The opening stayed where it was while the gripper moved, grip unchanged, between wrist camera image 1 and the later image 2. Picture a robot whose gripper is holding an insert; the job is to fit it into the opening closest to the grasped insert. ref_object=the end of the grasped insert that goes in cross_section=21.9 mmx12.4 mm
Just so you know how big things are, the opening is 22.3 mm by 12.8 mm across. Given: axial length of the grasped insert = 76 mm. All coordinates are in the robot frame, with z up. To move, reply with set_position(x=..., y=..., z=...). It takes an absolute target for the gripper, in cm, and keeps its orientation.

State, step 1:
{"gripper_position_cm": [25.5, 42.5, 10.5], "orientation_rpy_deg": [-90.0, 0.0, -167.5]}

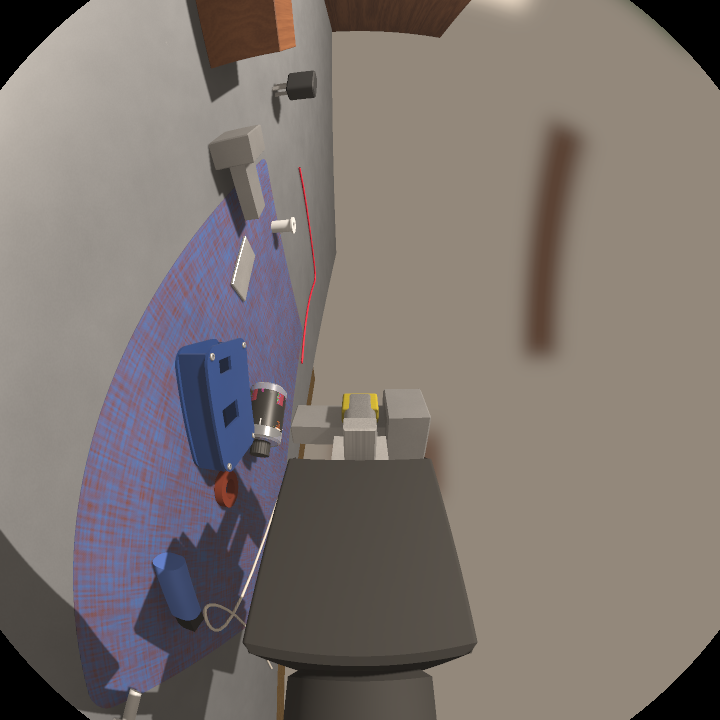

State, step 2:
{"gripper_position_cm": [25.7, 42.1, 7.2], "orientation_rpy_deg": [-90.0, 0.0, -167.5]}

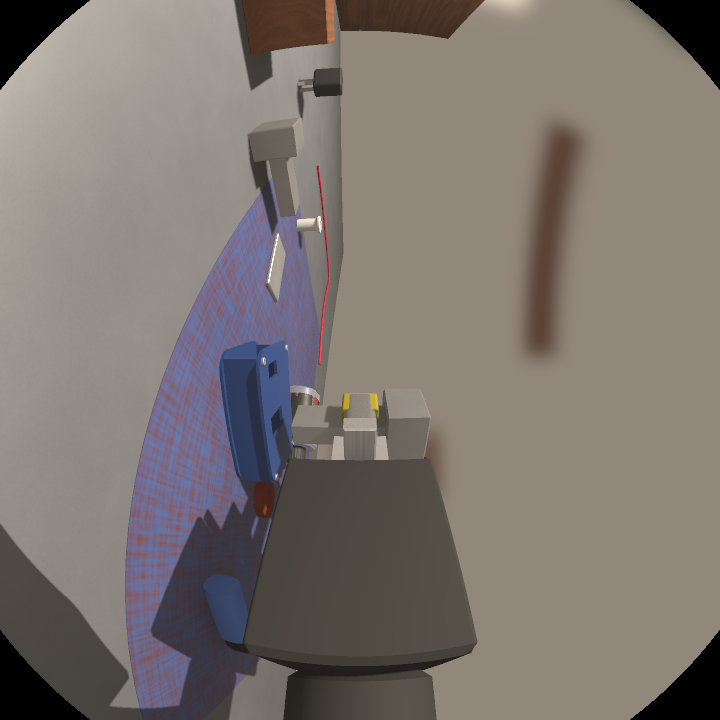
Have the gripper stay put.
set_position(x=25.7, y=42.1, z=7.2)

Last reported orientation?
[-90.0, 0.0, -167.5]
